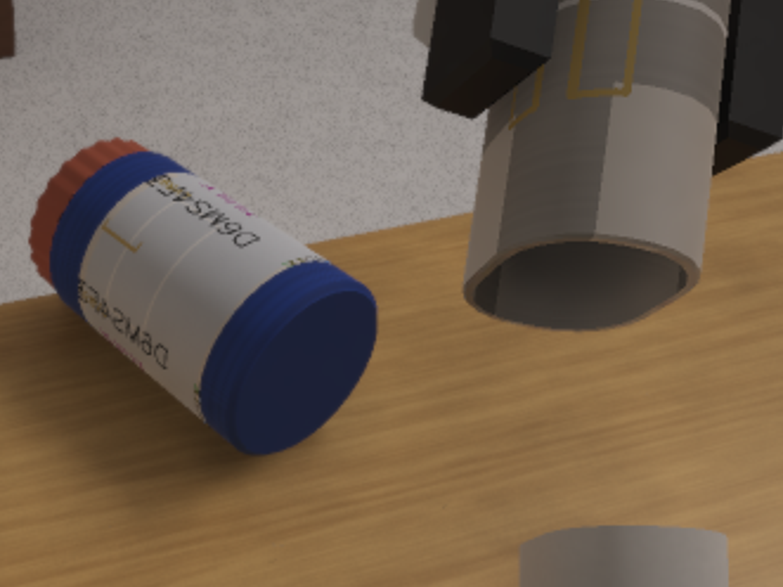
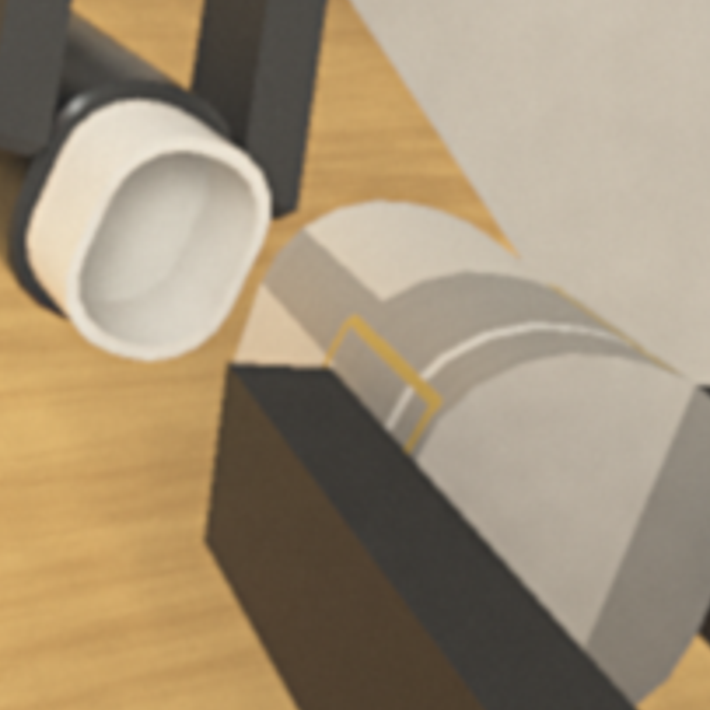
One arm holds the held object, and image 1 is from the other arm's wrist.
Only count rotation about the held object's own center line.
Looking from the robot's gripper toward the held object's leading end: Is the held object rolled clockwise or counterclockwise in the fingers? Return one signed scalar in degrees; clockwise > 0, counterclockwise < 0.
11
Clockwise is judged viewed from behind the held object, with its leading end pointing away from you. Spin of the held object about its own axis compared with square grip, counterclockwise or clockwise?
clockwise
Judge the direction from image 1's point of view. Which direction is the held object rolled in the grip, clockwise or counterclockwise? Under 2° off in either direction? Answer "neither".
counterclockwise
